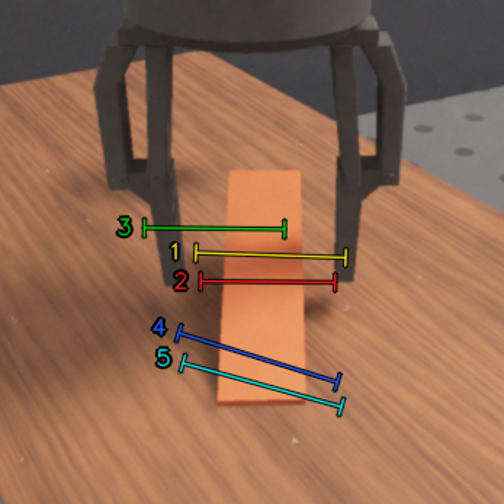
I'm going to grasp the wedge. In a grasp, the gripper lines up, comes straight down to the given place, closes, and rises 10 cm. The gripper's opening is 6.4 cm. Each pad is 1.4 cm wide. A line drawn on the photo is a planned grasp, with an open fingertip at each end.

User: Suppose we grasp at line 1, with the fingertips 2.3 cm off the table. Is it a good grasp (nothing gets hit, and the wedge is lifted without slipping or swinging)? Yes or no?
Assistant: Yes
